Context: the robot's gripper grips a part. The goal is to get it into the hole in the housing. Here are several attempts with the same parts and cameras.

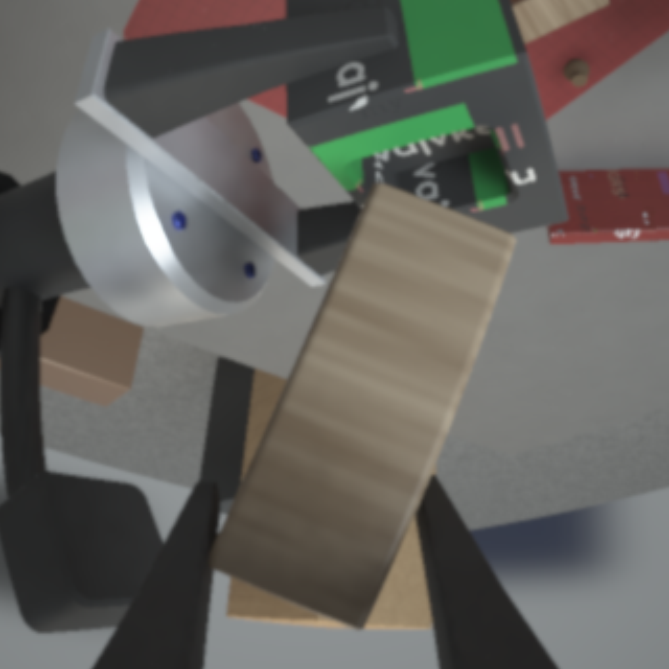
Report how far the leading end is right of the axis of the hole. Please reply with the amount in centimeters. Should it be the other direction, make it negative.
-0.20
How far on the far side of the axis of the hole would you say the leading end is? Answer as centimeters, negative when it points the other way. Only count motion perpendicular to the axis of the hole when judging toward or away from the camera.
-0.15
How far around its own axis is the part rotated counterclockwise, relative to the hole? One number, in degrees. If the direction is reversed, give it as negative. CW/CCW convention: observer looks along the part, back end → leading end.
-25.7
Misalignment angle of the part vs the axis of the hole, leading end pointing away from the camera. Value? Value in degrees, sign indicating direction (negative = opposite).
-0.8

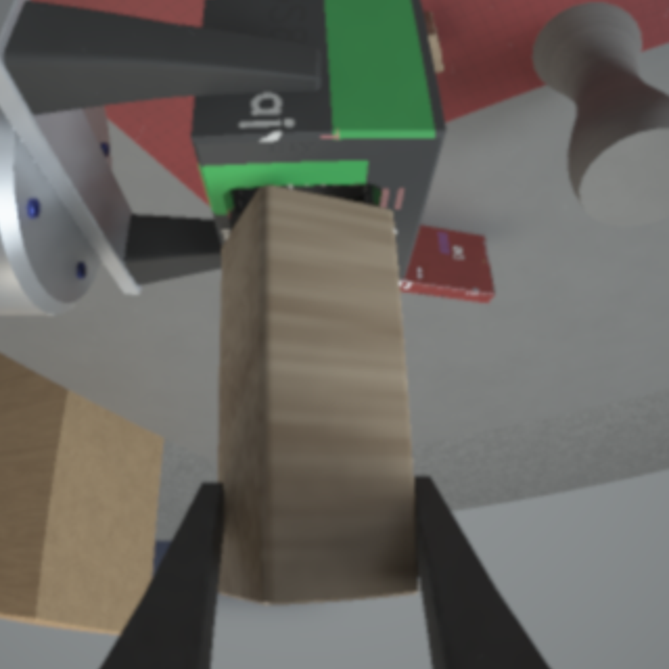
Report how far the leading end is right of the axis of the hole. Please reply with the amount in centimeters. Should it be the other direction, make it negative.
-0.01
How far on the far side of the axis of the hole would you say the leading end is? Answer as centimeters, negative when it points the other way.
-0.21
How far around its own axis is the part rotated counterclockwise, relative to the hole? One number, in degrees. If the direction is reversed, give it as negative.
-23.9
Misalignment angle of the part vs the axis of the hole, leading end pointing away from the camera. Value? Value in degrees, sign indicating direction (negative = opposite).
0.0

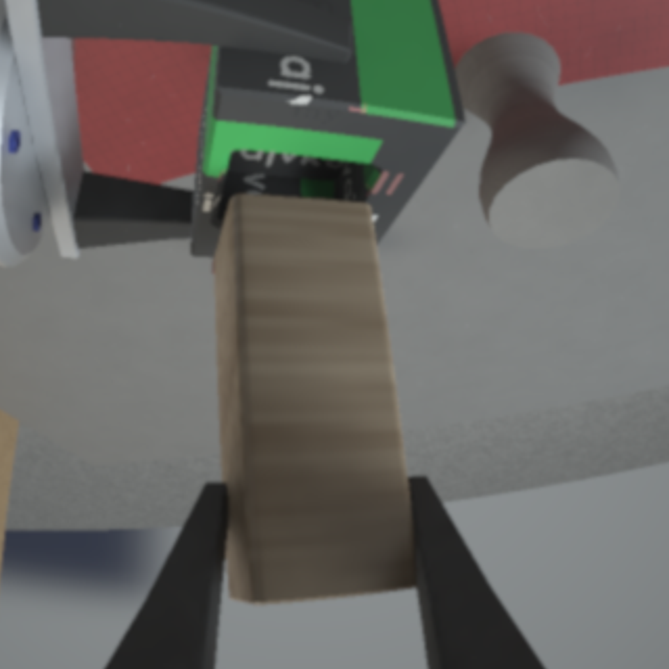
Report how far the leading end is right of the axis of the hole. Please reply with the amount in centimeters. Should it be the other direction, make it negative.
-0.09
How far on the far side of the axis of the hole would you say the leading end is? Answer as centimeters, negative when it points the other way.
+0.55
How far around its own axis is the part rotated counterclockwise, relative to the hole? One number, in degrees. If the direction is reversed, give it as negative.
-1.9
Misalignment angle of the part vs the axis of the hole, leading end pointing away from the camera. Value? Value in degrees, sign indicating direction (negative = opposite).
+1.7

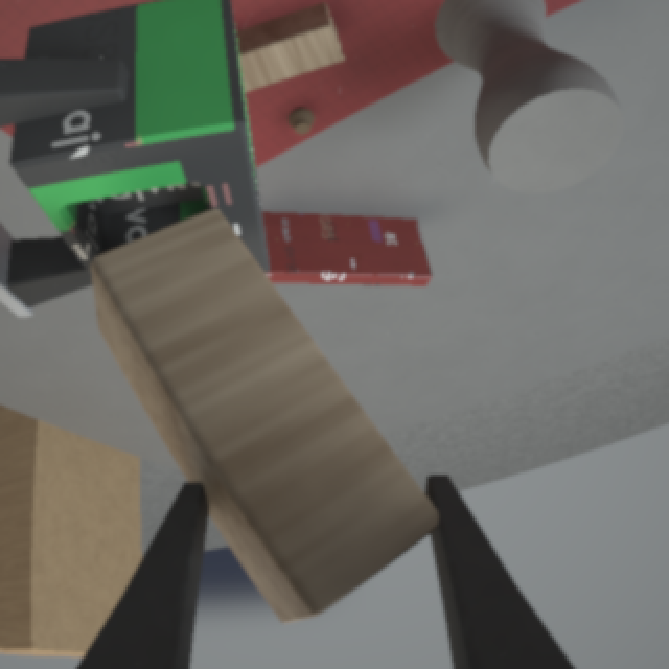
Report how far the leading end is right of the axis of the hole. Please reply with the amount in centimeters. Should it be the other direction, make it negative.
+0.17
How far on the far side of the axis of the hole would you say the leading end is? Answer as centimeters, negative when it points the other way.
-0.34
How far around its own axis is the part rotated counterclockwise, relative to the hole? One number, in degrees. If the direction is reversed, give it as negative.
-16.7
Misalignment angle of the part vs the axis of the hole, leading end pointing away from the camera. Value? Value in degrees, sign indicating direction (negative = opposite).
+5.9

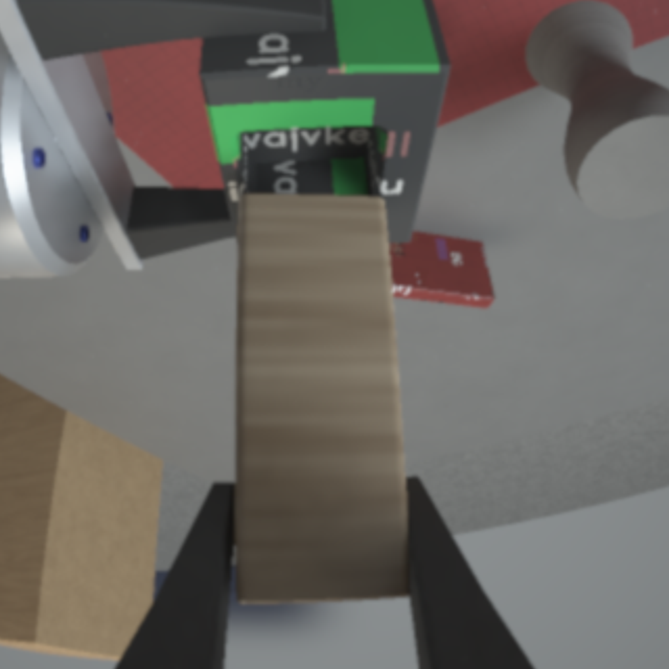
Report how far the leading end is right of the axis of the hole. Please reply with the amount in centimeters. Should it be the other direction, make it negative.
-0.16
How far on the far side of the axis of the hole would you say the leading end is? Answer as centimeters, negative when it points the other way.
+0.43
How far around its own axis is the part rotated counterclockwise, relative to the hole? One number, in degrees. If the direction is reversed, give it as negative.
-6.1
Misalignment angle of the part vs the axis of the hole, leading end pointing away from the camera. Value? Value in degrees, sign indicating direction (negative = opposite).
-2.6

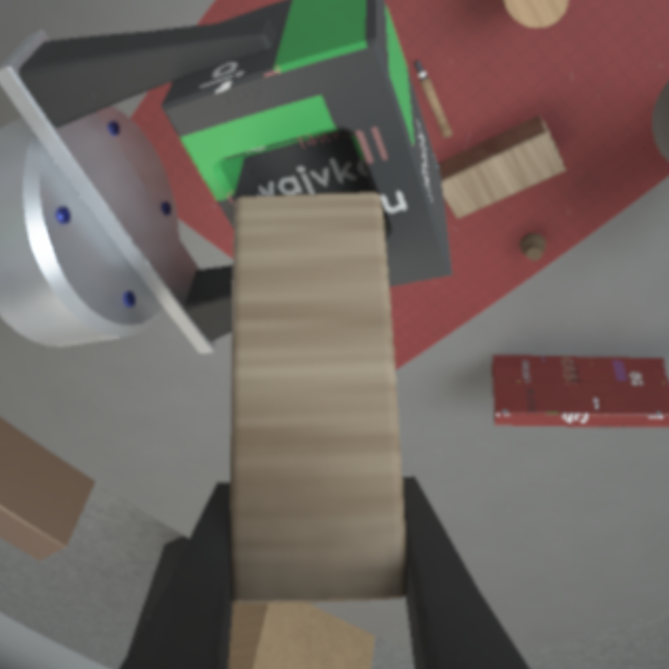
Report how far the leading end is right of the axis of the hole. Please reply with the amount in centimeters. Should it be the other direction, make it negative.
+0.17
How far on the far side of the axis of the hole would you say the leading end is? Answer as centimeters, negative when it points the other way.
+0.26
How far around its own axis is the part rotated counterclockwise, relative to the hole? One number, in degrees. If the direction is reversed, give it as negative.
-20.3
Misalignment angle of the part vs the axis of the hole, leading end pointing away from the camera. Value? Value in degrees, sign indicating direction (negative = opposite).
-19.0
